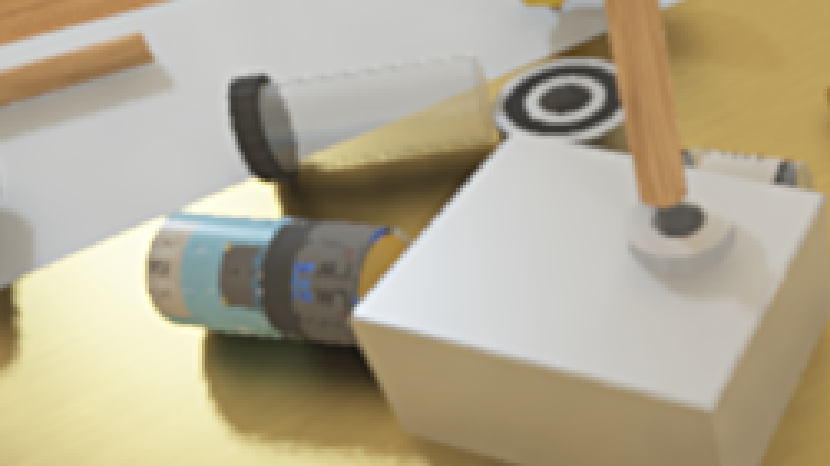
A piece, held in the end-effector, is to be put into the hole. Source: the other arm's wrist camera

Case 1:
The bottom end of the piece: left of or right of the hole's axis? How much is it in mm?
left, 2.8 mm
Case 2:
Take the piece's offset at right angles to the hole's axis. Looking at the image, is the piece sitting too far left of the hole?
Yes
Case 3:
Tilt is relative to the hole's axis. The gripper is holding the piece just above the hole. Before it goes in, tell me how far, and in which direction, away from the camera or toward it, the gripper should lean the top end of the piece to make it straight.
11 degrees, toward the camera
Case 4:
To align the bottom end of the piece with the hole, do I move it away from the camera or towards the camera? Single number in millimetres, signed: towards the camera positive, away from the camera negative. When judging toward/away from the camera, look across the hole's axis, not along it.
6.6
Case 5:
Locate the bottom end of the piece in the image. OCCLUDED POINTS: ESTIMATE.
(663, 194)
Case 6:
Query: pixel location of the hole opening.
(679, 219)
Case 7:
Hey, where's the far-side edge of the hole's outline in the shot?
(676, 203)
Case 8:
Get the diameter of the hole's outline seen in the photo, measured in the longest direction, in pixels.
50 px
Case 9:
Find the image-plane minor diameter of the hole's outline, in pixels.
32 px
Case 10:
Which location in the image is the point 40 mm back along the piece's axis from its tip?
(637, 37)
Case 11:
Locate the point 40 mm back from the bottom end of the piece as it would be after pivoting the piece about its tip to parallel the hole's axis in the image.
(638, 52)
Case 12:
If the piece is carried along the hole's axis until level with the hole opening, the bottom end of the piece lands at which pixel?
(664, 204)
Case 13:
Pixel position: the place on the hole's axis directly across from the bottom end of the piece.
(677, 209)
